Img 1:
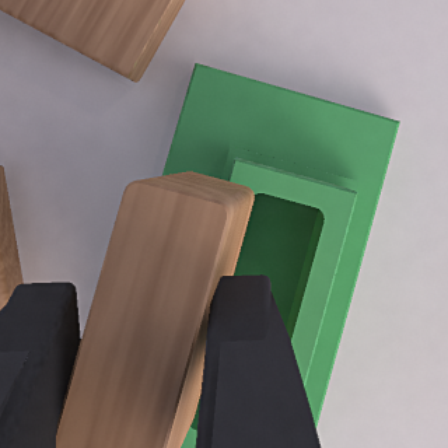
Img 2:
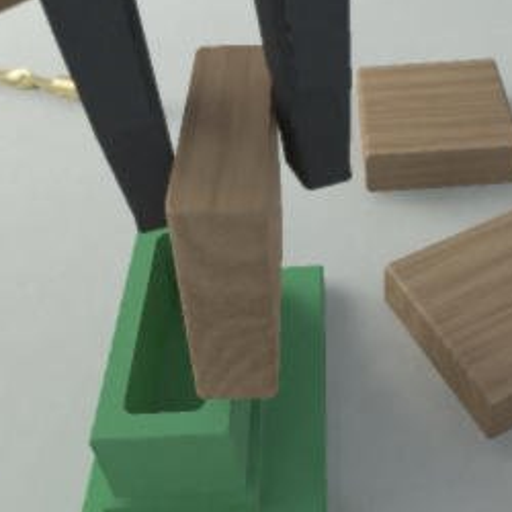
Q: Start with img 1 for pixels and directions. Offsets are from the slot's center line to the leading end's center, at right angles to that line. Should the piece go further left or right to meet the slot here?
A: right
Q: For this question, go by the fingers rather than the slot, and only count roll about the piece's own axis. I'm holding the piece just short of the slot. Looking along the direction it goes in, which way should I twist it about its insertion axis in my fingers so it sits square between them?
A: Counterclockwise
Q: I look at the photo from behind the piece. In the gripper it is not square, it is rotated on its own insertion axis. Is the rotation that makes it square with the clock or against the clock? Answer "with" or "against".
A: against
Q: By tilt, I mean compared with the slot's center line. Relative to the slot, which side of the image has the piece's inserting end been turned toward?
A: Right
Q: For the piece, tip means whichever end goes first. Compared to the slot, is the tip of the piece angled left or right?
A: Right.
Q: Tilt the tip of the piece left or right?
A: Left
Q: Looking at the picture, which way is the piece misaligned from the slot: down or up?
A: Up
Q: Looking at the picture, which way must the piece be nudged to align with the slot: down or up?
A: Down
